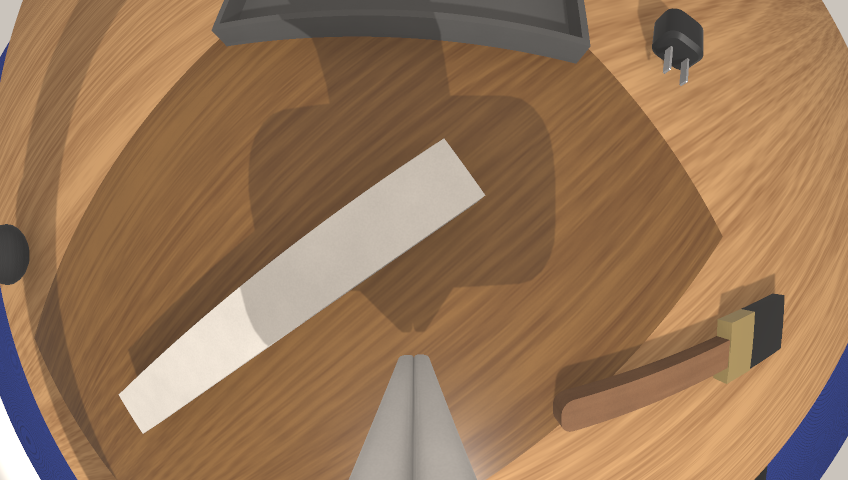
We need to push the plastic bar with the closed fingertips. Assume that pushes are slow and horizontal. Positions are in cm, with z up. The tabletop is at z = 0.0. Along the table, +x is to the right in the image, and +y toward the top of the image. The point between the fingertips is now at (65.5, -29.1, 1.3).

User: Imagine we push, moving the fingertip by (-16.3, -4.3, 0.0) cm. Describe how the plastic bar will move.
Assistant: It slides, and turns clockwise by about 10° (seen from above).
